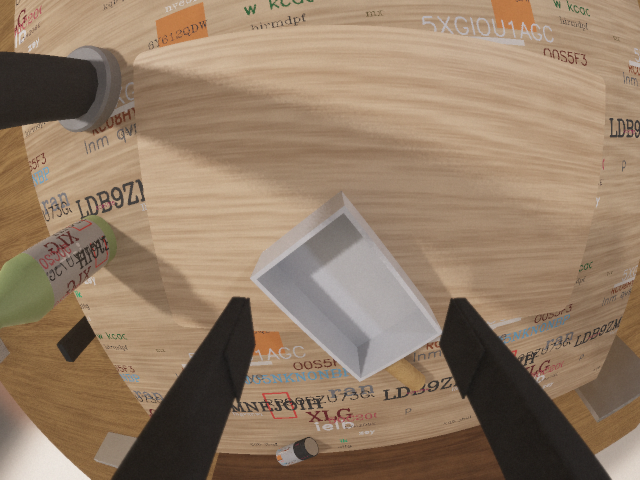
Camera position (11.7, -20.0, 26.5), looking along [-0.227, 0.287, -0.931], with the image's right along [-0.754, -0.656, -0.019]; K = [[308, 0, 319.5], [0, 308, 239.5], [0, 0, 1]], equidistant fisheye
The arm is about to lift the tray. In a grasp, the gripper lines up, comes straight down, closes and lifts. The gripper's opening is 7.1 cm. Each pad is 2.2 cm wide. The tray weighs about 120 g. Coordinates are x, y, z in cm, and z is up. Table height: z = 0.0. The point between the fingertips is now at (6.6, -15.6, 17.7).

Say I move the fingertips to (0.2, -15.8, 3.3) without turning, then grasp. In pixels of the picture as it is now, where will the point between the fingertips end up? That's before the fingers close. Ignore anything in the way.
(394, 259)

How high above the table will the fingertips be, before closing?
3.3 cm

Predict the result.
It's held firmly, and lifts cleanly.
